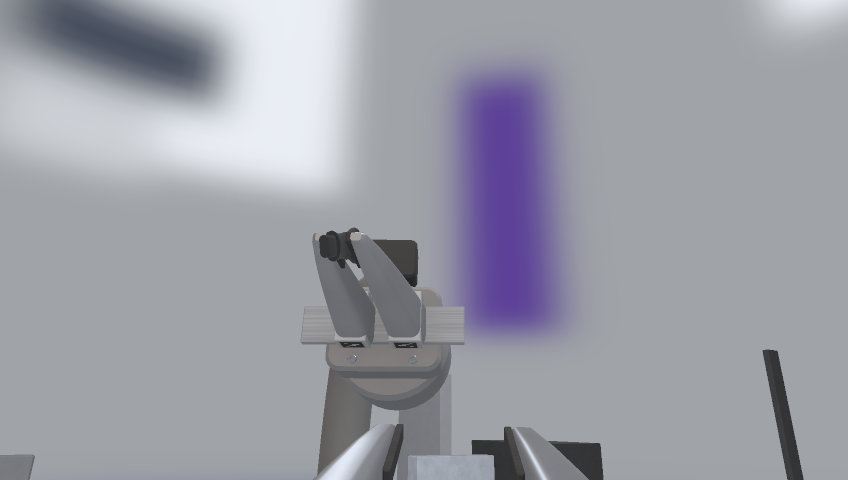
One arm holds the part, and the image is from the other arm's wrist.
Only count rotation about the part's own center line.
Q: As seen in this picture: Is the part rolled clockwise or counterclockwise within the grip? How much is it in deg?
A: counterclockwise, 4 degrees
